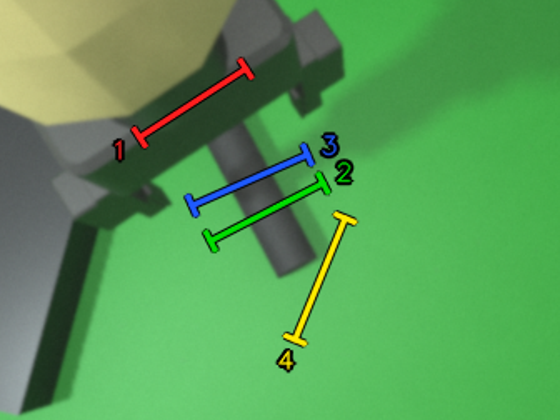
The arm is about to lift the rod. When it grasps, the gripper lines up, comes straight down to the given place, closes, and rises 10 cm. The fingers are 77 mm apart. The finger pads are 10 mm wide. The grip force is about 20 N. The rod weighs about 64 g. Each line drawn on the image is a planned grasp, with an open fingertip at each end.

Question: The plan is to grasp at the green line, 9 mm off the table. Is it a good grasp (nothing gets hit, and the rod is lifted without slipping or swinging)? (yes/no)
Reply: yes
